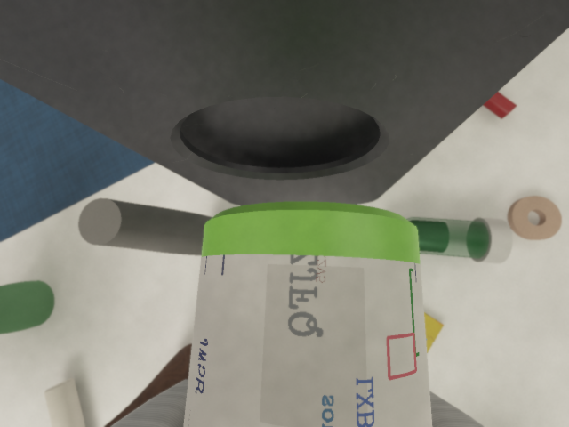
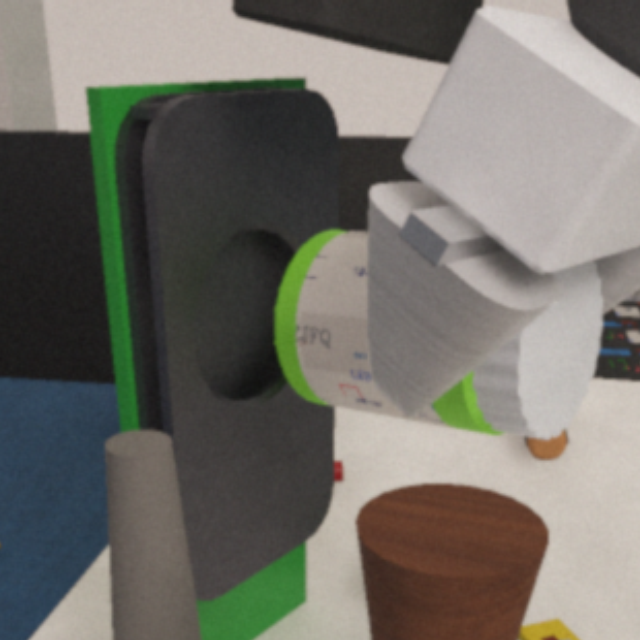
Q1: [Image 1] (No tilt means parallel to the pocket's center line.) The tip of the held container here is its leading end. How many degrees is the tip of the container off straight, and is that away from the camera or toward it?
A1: 5°, away from the camera
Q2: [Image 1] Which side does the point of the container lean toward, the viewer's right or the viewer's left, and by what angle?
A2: The viewer's right, 2°
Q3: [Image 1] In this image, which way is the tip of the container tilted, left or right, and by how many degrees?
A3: Right, 2 degrees
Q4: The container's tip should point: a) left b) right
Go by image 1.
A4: a
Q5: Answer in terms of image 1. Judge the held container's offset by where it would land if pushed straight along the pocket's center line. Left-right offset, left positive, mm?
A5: -7.1 mm
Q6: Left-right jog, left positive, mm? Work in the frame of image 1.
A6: 7.1 mm
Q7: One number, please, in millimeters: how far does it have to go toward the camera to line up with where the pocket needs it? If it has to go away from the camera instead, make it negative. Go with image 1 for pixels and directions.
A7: -2.7 mm
